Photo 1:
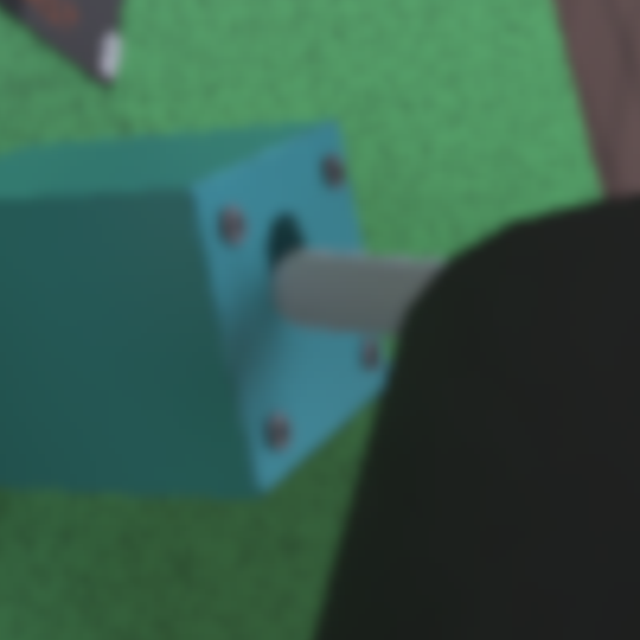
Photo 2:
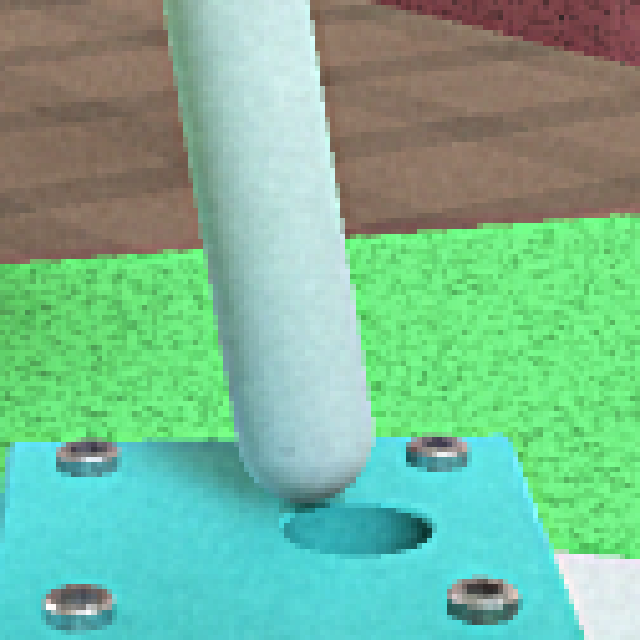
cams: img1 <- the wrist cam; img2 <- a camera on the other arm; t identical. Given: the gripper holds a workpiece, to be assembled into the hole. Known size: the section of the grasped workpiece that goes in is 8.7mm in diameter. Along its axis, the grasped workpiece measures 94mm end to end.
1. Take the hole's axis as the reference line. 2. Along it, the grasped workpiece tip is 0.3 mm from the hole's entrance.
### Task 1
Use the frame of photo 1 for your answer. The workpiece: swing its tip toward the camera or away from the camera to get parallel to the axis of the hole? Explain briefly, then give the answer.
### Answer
Tip at (274, 286)
10 mm back along its center line: (360, 294)
If it were straight, that would be at (356, 282)
The difference has a component of 4.5 px away from the camera
At about 4.14 px/mm, that's 4.5 / 4.14 = 1.1 mm
Its tail end leans asin(1.1 / 10) = 6° that way, so its tip points toward the camera
So: Away
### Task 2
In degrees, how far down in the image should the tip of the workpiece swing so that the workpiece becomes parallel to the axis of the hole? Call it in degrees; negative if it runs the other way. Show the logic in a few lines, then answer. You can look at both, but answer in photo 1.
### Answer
Tip at (274, 286)
10 mm back along its center line: (360, 294)
If it were straight, that would be at (356, 282)
The difference has a component of 12.3 px down in the image
At about 9.34 px/mm, that's 12.3 / 9.34 = 1.3 mm
Its tail end leans asin(1.3 / 10) = 7° that way, so its tip points up in the image
So: +7
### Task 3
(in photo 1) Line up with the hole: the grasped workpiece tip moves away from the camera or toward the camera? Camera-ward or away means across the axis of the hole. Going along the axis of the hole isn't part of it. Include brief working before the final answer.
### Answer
Photo 1: tip at (274, 286), hole at (288, 253)
Photo 2: tip at (314, 494), hole at (357, 526)
Let g be the gap along the axis, d the offset away from photo 1's camera, and s the offset downward in photo 1
s ≈ 3.5 mm
In photo 1 it looks -1.8 mm out along the axis: 0.88 g + 0.48 d - 0.01 s = -1.8
In photo 2 it looks 2.0 mm out along the axis: 0.93 g - 0.35 d + 0.07 s = 2.0
Solving: g = 0.3 mm, d = -4.2 mm
So: Away
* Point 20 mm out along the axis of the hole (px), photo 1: (452, 242)
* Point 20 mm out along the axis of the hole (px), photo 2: (360, 212)
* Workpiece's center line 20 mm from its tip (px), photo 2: (266, 198)
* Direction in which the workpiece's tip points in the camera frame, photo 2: [0.15, 0.94, 0.30]
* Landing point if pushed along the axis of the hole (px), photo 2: (314, 499)
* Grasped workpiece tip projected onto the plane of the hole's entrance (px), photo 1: (272, 286)
